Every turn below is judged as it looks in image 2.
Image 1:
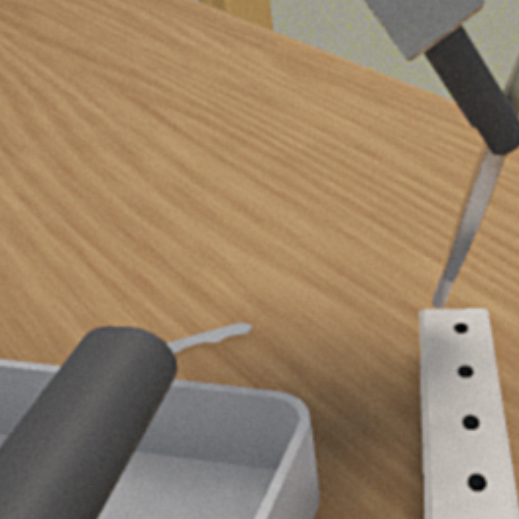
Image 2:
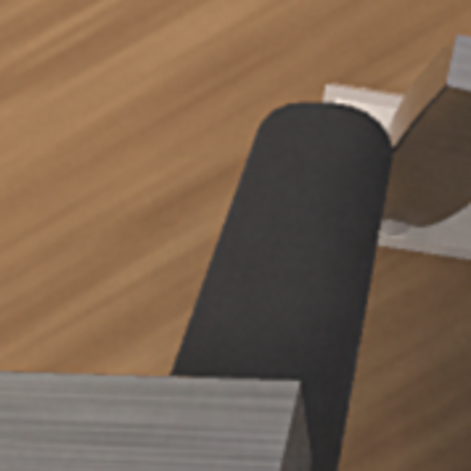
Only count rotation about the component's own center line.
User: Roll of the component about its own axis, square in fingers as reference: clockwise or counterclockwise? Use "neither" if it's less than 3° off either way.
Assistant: clockwise

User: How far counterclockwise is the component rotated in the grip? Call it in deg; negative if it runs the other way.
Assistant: -10
